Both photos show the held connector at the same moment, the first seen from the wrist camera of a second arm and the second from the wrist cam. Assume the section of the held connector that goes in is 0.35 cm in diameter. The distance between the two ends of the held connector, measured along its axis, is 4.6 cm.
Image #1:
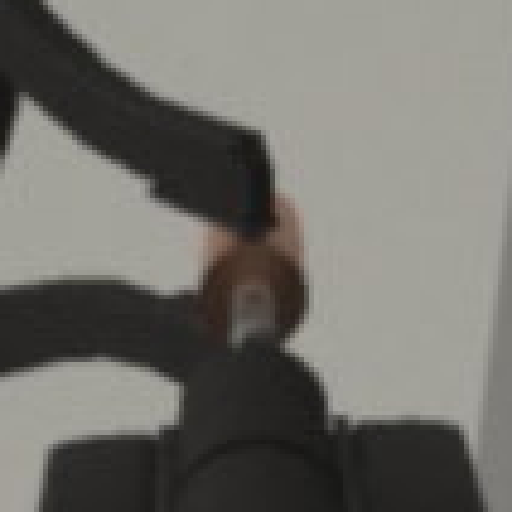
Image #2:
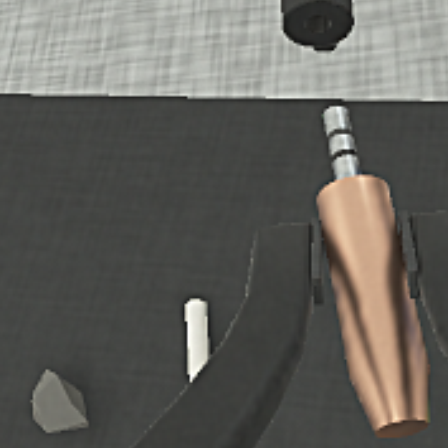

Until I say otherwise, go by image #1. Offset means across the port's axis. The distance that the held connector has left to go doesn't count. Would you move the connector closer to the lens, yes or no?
Yes
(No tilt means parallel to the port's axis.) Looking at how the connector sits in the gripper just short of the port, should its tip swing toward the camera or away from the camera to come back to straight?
Its tip should swing 6.4° away from the camera.
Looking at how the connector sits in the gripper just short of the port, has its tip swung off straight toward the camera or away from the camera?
Its tip has swung 6.4° toward the camera.
